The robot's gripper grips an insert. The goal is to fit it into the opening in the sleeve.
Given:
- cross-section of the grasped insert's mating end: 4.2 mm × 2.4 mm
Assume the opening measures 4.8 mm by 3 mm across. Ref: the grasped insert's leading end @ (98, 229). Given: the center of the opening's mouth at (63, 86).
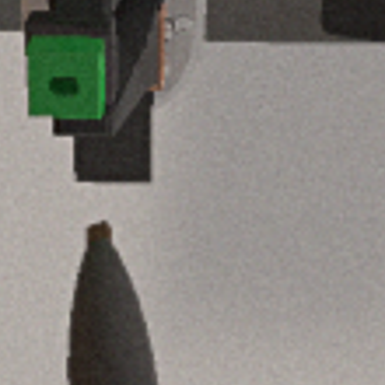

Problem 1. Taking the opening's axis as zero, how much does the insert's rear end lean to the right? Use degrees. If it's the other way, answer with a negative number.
7
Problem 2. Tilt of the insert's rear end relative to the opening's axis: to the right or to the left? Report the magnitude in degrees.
right, 7°
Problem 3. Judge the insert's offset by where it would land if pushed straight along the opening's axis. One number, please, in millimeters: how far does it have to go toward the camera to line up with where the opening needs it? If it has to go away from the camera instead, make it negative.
+17 mm
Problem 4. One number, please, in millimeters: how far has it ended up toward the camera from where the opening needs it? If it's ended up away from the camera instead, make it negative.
-17 mm
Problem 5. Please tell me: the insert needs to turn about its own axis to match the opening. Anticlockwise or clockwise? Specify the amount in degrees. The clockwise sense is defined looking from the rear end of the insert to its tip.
Unclear from this view: somewhere between 44° clockwise and 12° clockwise. I'd look again from closer, or from another side.
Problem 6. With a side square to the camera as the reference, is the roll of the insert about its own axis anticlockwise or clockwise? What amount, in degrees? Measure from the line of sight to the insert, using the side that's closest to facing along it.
Can't tell exactly from this view: somewhere between 13° clockwise and 19° anticlockwise. A closer look or another angle would help.
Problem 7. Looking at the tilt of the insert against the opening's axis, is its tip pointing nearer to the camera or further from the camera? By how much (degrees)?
nearer, 3°
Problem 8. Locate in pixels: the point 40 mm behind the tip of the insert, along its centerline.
(111, 366)
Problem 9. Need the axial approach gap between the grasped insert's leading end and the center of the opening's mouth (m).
0.012 m
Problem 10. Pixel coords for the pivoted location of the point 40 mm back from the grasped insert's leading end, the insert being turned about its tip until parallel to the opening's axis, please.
(79, 346)
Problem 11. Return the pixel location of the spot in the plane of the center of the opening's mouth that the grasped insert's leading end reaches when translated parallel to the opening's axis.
(102, 201)
